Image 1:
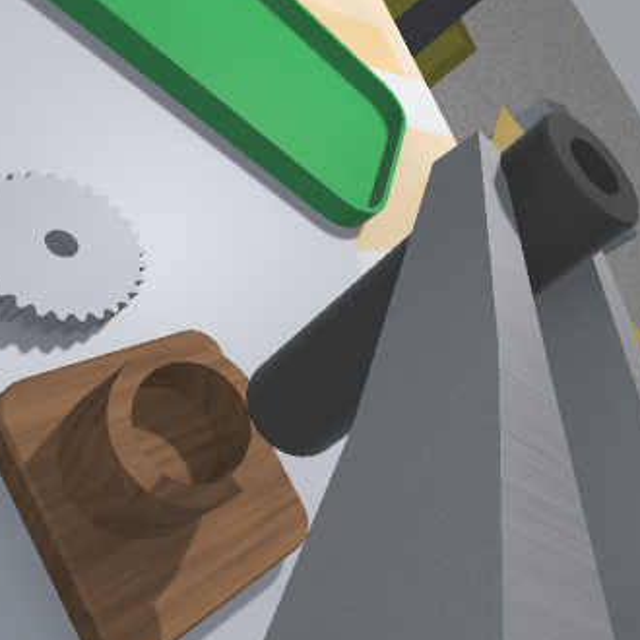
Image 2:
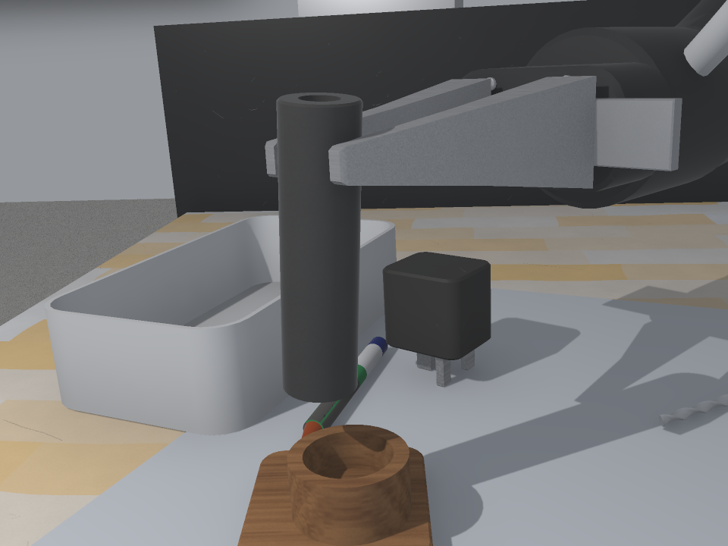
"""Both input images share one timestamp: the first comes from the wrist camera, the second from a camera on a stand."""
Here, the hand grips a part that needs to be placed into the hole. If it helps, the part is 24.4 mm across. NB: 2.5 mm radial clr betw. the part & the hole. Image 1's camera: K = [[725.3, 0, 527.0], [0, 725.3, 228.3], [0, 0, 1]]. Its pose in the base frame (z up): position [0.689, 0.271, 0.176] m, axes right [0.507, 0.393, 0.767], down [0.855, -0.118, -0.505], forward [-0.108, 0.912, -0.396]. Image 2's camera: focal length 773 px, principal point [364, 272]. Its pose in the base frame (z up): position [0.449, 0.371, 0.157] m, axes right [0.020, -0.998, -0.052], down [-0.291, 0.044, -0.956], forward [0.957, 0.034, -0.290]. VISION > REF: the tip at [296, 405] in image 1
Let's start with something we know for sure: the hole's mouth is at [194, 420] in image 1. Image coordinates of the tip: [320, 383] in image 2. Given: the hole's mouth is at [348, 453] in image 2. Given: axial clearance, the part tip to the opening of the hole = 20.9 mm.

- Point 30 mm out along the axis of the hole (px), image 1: [277, 364]
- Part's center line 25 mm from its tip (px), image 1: [362, 352]
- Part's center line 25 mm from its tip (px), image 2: [319, 313]
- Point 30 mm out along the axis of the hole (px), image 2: [342, 368]
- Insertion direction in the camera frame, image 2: [0.05, 0.96, 0.29]
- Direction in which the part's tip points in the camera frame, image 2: [-0.02, 0.93, 0.36]
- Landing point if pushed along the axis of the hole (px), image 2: [324, 440]
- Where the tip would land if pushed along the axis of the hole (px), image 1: [240, 441]
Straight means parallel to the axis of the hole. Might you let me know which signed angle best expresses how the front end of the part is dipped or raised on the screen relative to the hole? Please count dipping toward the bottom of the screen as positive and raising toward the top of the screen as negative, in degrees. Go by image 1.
+5°
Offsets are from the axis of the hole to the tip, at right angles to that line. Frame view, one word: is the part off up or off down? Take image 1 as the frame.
down
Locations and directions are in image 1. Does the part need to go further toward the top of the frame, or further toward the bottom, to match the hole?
Further toward the top
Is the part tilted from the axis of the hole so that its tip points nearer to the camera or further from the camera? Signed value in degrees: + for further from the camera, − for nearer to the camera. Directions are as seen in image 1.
4
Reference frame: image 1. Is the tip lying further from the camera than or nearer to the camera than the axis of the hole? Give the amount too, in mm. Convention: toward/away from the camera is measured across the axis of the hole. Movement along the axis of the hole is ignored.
7 mm further
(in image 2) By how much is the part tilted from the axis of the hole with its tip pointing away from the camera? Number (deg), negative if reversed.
4
